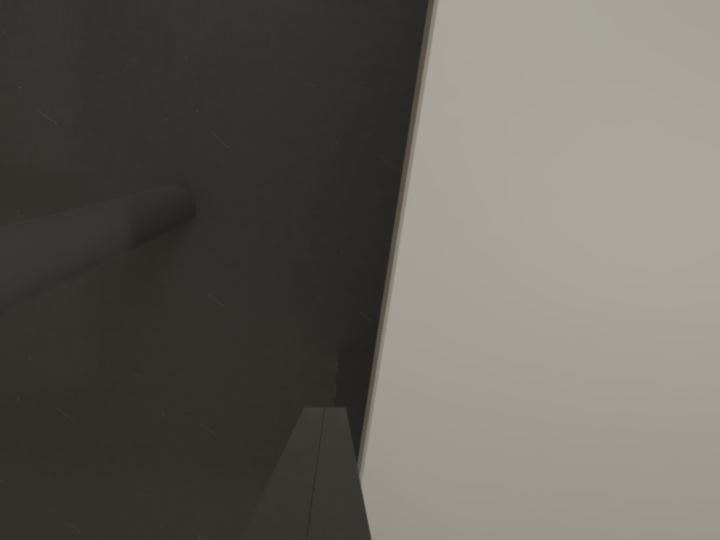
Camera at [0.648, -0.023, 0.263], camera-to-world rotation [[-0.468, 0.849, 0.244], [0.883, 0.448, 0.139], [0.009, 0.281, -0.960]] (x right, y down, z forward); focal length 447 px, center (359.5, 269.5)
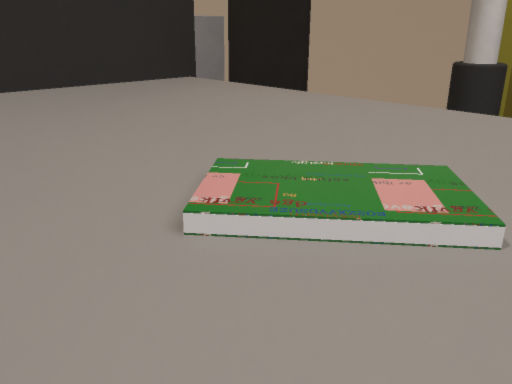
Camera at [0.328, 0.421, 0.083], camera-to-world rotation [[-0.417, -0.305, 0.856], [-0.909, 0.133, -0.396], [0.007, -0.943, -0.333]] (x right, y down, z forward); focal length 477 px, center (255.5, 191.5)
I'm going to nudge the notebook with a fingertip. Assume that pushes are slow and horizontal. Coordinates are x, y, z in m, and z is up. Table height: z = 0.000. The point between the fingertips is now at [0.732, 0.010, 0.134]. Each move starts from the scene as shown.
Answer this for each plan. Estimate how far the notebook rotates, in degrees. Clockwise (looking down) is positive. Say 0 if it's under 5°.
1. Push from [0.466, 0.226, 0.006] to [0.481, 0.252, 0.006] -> 0
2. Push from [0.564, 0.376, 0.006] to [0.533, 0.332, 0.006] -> 0
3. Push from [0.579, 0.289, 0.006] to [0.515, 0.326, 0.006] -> -34
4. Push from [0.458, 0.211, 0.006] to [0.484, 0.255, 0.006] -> 0
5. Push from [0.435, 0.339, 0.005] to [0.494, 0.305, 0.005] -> 0
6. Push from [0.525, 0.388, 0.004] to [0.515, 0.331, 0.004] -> 0
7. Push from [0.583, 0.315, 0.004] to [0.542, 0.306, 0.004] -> -13
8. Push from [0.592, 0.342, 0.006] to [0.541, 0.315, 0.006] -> 0
